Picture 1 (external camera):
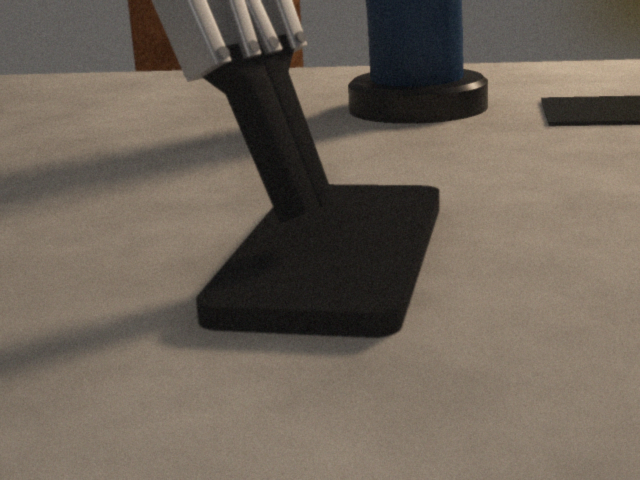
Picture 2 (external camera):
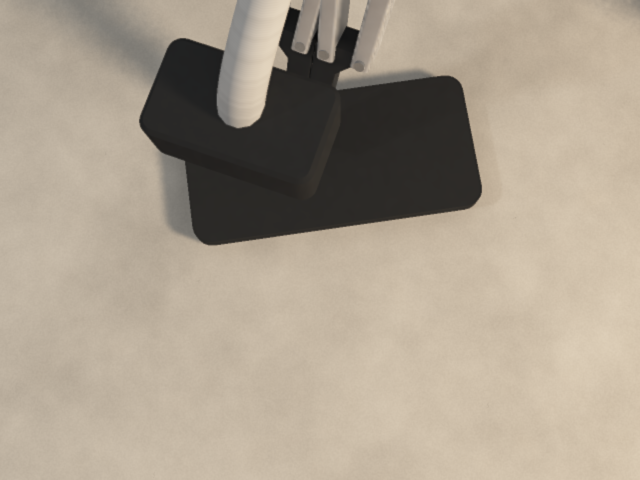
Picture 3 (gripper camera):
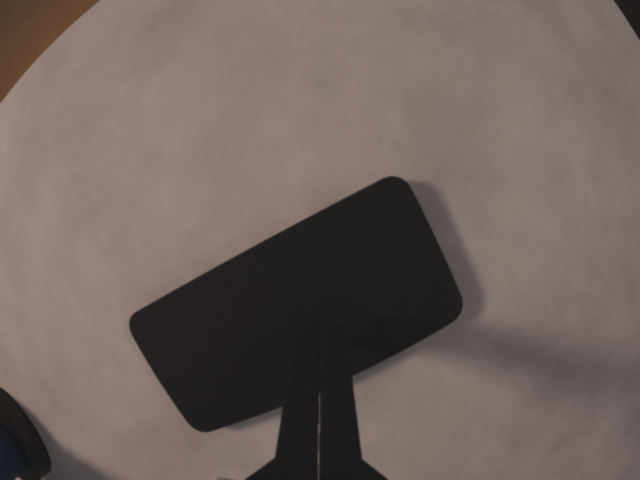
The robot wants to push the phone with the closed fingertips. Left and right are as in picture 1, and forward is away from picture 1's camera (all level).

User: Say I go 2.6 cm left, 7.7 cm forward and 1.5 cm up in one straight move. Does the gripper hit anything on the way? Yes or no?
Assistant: No
